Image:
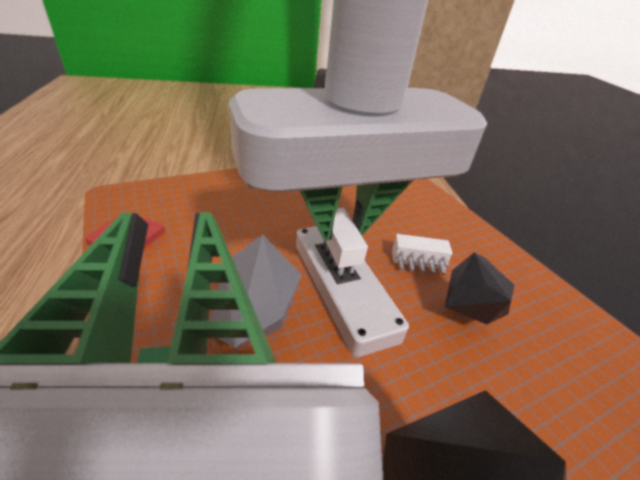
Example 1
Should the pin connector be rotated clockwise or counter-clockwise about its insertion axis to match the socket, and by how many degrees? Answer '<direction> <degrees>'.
counter-clockwise 3
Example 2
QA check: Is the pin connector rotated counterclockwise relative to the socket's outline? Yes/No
No
